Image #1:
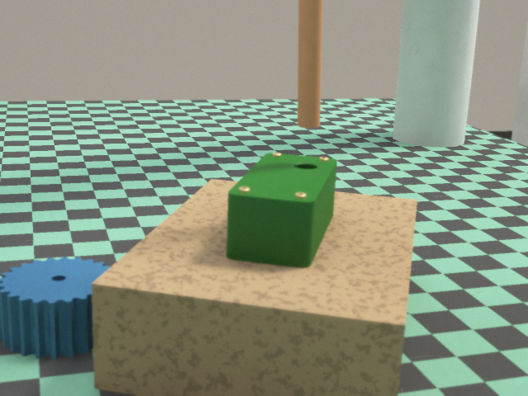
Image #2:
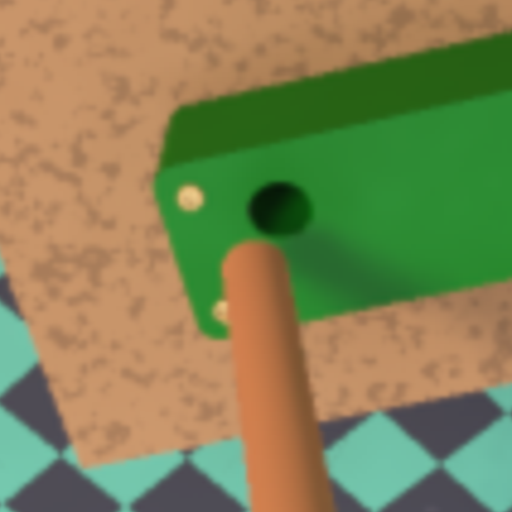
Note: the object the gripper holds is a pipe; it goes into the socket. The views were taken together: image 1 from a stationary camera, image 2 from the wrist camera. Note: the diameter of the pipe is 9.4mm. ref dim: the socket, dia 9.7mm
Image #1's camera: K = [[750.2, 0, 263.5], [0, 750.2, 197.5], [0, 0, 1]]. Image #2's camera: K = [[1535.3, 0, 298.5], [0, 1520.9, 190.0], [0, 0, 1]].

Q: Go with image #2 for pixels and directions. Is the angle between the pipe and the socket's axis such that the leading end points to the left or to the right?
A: left
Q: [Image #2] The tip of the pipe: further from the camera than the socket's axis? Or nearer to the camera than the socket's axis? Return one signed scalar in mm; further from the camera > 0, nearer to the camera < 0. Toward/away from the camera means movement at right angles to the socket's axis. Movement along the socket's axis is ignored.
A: 1.4
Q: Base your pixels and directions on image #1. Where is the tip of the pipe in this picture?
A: (308, 125)
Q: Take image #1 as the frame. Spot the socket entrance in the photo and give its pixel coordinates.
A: (305, 166)
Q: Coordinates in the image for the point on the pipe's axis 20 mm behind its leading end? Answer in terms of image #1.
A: (309, 77)
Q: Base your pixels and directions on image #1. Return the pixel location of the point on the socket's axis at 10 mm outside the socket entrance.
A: (307, 142)
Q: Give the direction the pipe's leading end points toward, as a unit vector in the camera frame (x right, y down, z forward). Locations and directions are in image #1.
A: [0.01, 0.92, 0.38]
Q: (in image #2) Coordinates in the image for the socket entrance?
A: (280, 211)
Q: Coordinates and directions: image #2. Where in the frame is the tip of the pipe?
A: (254, 269)
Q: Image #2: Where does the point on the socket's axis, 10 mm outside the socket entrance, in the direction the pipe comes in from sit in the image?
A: (278, 241)
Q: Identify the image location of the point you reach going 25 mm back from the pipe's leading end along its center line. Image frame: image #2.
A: (269, 359)
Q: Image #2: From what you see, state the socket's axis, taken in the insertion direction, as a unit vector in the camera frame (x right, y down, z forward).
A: [0.02, -0.43, 0.90]
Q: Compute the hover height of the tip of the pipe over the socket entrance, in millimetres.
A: 16.8
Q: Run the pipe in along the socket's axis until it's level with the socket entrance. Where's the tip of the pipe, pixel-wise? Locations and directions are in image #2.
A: (259, 217)
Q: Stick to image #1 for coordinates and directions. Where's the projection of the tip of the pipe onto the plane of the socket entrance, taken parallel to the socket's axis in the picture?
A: (306, 164)
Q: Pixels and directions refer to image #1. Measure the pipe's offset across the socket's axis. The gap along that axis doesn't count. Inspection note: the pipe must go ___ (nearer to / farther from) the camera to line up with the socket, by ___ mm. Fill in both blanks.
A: Nearer to, 3.4 mm
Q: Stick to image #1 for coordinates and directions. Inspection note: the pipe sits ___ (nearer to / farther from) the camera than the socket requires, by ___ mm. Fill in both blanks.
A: Farther from, 3.4 mm
